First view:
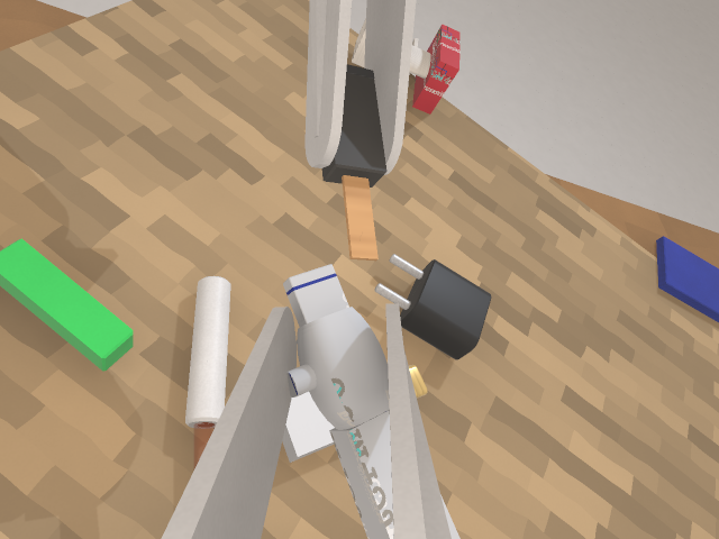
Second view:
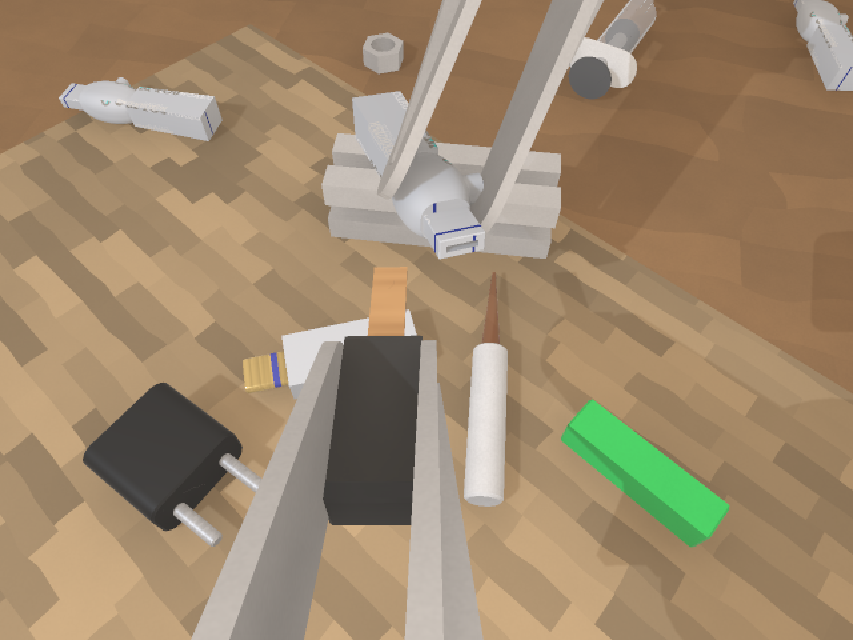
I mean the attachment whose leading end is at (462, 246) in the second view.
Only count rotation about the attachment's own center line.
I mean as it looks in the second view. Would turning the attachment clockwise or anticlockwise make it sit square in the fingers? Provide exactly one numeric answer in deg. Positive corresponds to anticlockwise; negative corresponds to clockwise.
-29

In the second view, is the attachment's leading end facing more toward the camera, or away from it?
Toward

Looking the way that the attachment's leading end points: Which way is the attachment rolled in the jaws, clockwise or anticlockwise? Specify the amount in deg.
Clockwise, 29°
